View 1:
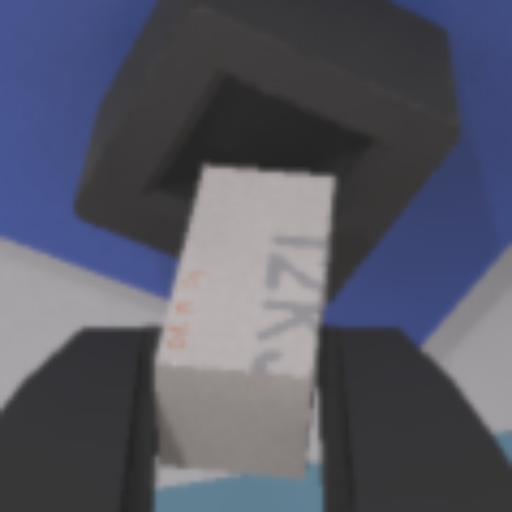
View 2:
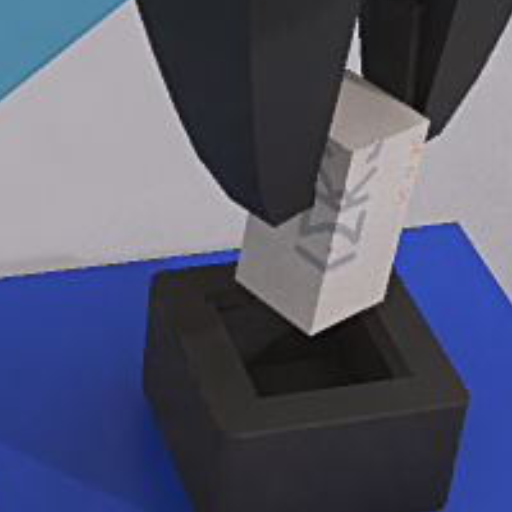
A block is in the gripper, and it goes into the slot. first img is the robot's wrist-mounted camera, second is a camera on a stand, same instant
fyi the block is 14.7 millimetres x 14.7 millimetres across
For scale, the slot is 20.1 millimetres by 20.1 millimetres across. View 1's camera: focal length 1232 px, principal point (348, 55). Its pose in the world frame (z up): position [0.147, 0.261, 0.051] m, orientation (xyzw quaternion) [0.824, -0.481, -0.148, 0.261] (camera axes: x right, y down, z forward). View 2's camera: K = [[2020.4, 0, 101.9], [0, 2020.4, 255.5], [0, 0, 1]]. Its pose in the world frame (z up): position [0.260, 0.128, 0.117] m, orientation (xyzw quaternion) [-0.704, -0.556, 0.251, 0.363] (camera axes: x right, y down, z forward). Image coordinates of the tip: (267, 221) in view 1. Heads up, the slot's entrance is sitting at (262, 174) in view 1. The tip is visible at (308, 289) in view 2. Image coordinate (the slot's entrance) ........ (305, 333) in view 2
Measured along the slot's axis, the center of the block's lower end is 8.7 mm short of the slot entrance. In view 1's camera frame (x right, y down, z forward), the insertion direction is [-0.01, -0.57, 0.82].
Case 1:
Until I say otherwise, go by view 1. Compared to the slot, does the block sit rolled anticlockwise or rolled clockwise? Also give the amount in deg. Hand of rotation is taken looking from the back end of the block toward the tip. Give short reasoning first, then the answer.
Across its tip, its midline runs from (204, 215) to (330, 226)
Matched to the slot, that would run from (211, 194) to (322, 247)
So it's rolled about 26° anticlockwise
Final answer: 26 deg anticlockwise
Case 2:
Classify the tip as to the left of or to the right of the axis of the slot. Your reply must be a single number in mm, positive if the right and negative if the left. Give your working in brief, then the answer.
Tip at (267, 221), slot at (262, 174)
Gap along the axis ≈ 8.7 mm
Pushed straight in, it lands at (270, 172)
Its miss has a component of 8.2 px to the right
Scale that way ≈ 8.18 px/mm
Offset = 8.2 / 8.18 = 1.0 mm
Final answer: +1.0
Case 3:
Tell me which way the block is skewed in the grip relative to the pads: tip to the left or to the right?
right
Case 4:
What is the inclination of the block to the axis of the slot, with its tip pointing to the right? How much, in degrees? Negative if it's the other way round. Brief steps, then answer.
Tip at (267, 221)
20 mm back along its center line: (245, 348)
If it were straight, that would be at (258, 353)
The difference has a component of 13.4 px to the left
At about 9.7 px/mm, that's 13.4 / 9.7 = 1.4 mm
Its back end leans asin(1.4 / 20) = 4° that way, so its tip points to the right
Final answer: +4
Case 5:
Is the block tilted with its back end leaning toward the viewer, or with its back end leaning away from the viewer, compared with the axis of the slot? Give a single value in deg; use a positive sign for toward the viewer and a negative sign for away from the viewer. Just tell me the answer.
+2
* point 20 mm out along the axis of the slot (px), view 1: (253, 293)
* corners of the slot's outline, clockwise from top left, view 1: (225, 84), (374, 149), (296, 255), (153, 198)
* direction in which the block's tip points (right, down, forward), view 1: [0.06, -0.54, 0.84]
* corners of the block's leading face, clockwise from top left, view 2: (234, 279), (307, 245), (383, 299), (309, 335)
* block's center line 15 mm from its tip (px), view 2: (329, 201)
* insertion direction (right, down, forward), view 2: [-0.05, 0.79, 0.61]
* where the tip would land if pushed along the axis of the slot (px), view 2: (301, 337)
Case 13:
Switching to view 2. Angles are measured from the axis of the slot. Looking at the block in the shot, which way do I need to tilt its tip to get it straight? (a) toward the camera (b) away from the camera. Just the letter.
b
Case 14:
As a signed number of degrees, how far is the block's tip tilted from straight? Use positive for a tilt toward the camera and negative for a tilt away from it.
+2°
